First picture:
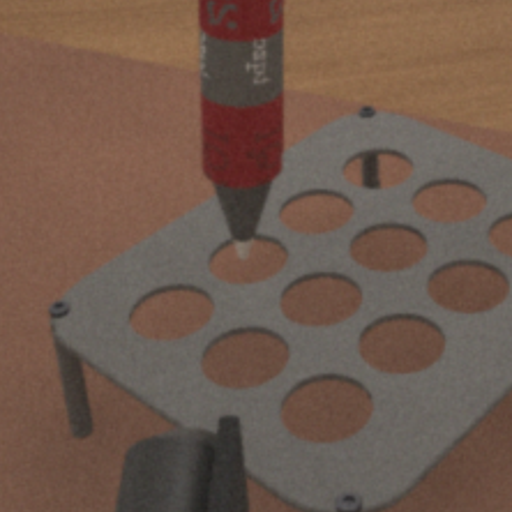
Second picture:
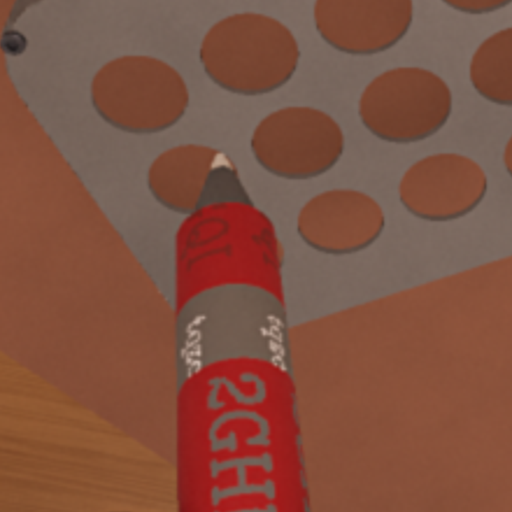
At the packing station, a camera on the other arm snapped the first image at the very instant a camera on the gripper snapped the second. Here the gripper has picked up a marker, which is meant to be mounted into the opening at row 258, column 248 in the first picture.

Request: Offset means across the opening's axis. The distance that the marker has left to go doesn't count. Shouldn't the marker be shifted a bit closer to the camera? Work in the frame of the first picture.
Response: No
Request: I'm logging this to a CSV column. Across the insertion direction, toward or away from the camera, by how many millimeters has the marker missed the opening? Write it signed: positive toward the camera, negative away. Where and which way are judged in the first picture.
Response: 15
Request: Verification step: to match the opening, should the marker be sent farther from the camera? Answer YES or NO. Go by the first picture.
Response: YES
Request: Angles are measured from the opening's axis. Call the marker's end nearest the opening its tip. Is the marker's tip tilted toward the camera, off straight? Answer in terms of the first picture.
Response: Yes.
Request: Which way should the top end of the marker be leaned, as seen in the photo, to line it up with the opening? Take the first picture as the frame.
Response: Left
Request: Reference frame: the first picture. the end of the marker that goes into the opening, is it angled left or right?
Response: left
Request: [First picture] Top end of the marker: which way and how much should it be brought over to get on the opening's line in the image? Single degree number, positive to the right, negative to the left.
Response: -4.9°
